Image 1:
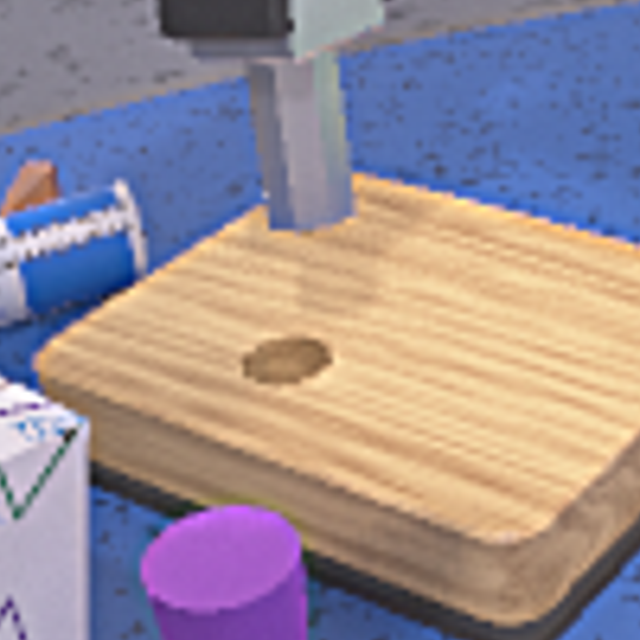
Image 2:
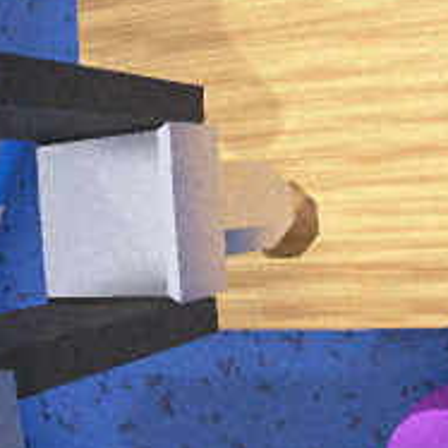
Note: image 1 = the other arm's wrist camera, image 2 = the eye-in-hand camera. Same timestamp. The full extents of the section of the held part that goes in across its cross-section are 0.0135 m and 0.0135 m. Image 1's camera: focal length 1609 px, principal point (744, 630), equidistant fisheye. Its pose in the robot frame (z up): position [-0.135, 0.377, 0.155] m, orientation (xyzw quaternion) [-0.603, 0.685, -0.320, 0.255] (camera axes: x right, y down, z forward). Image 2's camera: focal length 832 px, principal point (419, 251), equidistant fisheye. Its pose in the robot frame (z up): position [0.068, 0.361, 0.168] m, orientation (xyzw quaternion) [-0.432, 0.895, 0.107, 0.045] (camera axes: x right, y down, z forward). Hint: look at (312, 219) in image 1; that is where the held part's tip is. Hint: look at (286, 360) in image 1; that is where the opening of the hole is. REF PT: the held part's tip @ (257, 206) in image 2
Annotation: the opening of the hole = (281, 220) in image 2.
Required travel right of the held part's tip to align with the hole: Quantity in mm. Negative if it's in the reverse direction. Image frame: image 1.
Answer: -7
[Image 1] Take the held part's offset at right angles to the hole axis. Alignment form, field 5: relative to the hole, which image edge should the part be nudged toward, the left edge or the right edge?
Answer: Left edge
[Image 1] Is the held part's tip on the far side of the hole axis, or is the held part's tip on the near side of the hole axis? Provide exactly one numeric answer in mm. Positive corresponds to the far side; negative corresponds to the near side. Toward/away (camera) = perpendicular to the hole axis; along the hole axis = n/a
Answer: 0
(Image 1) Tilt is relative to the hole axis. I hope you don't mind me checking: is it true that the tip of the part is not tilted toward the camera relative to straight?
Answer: No
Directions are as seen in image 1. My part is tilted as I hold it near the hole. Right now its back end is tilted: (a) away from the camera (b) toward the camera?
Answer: a
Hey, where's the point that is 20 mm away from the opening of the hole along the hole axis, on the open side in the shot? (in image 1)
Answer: (270, 251)
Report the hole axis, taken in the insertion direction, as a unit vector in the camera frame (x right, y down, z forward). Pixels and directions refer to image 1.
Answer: [-0.04, 0.75, 0.66]
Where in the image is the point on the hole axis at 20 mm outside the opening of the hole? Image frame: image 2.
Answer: (242, 234)
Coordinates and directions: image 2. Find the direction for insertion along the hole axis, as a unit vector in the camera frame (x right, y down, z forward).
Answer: [0.17, -0.15, 0.97]
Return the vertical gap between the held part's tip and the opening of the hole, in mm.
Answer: 25 mm
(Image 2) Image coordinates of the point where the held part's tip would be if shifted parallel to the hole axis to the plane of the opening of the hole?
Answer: (303, 193)
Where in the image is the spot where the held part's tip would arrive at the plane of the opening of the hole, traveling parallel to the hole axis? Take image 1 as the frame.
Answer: (328, 353)
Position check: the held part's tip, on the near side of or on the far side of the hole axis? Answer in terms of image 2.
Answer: Near side
